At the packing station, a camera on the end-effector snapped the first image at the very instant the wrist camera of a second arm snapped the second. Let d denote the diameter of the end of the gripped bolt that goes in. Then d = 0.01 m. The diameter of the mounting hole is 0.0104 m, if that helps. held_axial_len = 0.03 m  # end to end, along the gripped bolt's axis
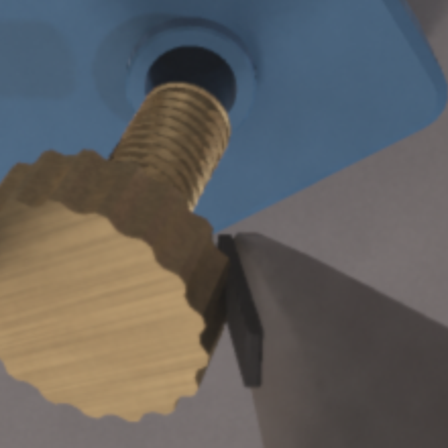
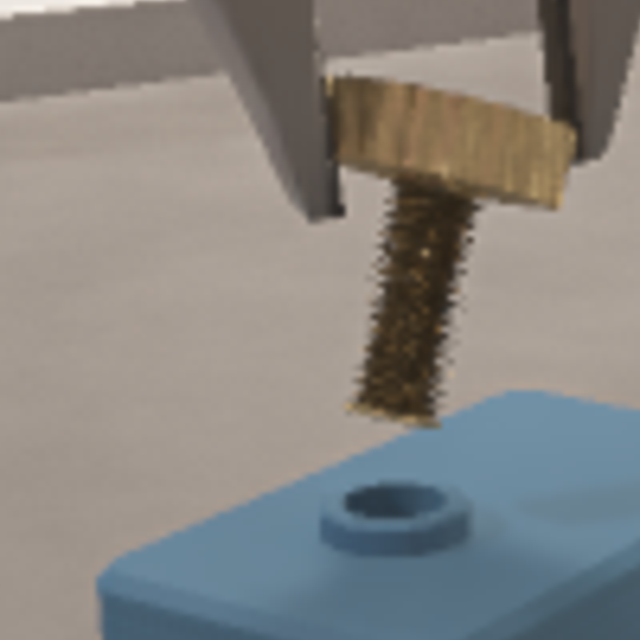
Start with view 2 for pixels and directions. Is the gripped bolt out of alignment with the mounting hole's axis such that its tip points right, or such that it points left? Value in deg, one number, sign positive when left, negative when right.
13
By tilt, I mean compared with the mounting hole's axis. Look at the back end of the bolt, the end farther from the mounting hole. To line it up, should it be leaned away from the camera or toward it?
Toward it
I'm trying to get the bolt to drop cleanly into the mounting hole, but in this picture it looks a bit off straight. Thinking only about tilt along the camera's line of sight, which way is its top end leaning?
Away from the camera
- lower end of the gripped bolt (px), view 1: (187, 119)
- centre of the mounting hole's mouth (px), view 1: (190, 88)
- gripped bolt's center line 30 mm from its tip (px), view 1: (76, 310)
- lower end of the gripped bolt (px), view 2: (392, 420)
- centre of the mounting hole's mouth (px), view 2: (394, 500)
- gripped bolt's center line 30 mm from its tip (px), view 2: (451, 110)
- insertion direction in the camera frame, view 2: [-0.01, 0.92, 0.39]
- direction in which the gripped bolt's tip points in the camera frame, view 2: [-0.20, 0.98, 0.10]
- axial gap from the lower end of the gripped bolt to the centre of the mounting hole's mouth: 8.2 mm
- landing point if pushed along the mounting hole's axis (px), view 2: (396, 500)
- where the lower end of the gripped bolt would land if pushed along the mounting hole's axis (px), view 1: (189, 88)
